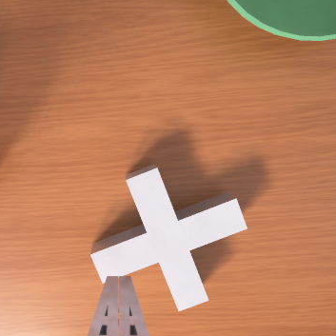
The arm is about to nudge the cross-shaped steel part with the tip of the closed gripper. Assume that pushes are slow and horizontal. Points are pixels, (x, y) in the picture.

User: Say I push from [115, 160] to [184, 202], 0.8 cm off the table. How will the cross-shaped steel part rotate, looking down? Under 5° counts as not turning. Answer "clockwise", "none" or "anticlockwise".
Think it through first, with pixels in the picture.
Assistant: In the picture, it goes mostly right.
The center of mass is at [166, 236].
The push's line passes above the center of mass.
Pushing right, above the center of mass, turns it clockwise.
Answer: clockwise
